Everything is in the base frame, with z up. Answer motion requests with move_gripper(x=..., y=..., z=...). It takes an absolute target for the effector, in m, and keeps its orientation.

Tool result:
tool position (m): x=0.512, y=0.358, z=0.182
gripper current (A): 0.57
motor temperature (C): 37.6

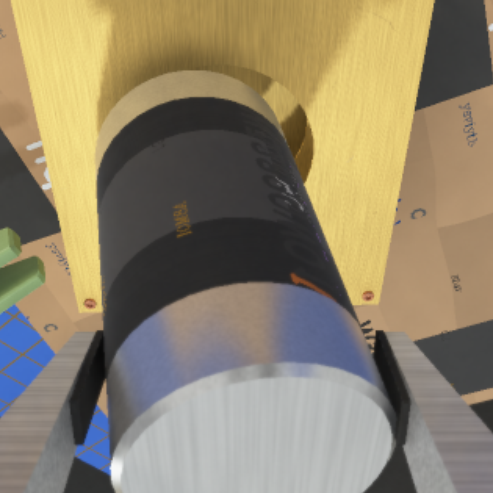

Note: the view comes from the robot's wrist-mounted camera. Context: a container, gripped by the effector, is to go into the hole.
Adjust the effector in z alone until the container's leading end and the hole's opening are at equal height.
move_gripper(x=0.512, y=0.358, z=0.173)
